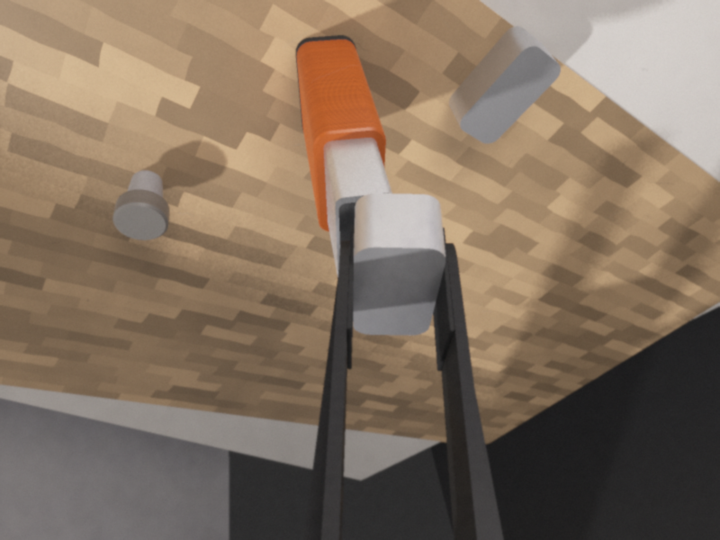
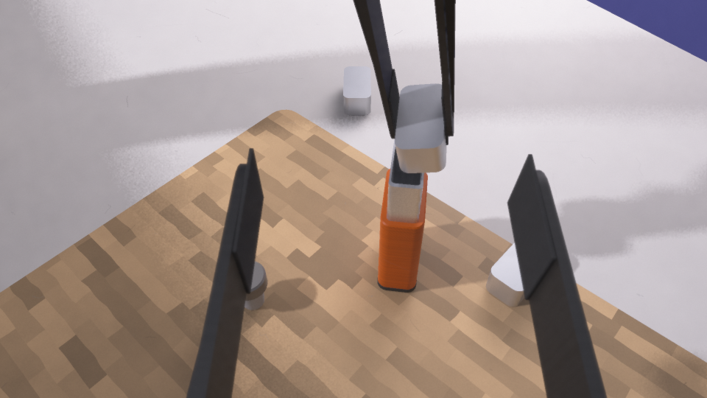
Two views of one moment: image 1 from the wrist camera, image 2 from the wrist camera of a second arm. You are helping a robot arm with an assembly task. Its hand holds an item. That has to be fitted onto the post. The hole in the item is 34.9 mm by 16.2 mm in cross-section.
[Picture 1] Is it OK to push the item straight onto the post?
No. Tilt the item's rear end 11 deg right and 3 deg toward the camera, pivoting on its leading end. Shift the item 8 mm left and 5 mm away from the camera. Then slide it straight on.
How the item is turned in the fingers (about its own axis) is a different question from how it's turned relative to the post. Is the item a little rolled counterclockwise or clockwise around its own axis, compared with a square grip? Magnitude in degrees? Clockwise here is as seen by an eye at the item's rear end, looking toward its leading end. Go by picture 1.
0 deg
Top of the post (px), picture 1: (363, 241)
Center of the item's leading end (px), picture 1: (393, 245)
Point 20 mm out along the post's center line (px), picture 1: (377, 297)
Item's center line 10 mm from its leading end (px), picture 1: (394, 276)
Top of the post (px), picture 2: (408, 160)
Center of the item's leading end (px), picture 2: (424, 140)
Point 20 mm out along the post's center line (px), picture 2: (411, 128)
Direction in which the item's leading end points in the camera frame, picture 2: [0.20, 0.60, 0.78]
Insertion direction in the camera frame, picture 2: [0.01, 0.66, 0.75]
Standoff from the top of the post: 8 mm
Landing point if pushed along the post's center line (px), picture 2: (422, 153)
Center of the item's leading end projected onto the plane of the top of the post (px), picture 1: (387, 223)
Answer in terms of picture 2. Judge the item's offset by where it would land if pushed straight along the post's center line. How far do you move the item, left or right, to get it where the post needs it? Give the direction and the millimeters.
6 mm left
